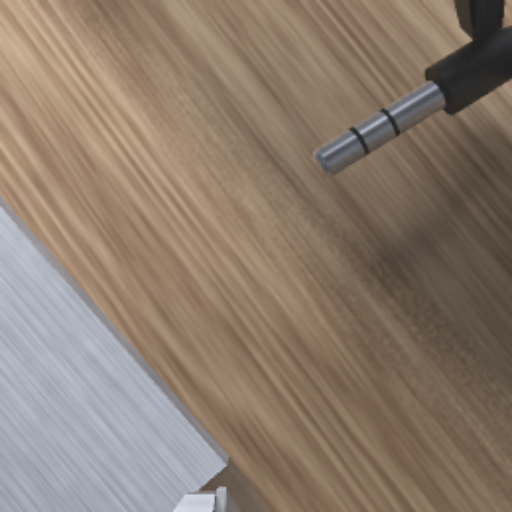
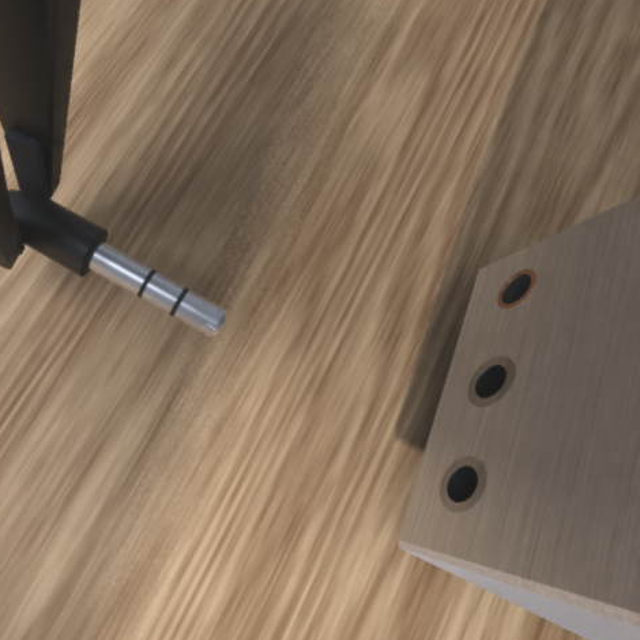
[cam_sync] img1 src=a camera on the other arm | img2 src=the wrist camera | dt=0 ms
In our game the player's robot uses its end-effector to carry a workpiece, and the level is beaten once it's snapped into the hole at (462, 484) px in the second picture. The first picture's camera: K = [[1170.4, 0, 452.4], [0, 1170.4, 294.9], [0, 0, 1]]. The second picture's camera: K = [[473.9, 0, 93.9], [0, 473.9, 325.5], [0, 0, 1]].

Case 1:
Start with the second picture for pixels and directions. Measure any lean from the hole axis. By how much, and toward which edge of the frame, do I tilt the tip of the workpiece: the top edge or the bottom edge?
5.3° toward the top edge

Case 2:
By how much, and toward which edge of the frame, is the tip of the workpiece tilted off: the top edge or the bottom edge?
5.3° toward the bottom edge

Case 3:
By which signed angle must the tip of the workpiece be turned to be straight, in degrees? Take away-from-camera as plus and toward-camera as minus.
+4.5°

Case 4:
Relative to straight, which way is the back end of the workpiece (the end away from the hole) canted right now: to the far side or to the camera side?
Far side

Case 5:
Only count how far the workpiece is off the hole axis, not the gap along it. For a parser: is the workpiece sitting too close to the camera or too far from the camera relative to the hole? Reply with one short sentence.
It is too far from the camera.

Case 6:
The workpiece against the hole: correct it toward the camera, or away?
toward the camera

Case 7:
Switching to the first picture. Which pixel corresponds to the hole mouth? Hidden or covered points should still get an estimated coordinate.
[85, 297]

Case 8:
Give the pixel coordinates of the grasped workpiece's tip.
[318, 166]

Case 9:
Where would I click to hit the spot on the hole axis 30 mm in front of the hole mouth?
[209, 199]

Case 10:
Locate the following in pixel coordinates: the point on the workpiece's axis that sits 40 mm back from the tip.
[478, 68]

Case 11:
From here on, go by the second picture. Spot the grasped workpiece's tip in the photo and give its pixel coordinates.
[221, 325]

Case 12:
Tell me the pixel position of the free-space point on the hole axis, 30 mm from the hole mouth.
[305, 411]

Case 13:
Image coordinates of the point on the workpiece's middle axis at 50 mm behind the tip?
[16, 209]

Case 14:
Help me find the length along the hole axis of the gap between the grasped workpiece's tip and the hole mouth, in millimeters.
50.6 mm

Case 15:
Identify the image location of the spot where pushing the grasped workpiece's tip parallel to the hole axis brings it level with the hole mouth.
[472, 439]

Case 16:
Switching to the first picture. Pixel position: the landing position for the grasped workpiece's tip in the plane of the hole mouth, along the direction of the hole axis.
[114, 329]

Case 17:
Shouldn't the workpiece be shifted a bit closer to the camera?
No
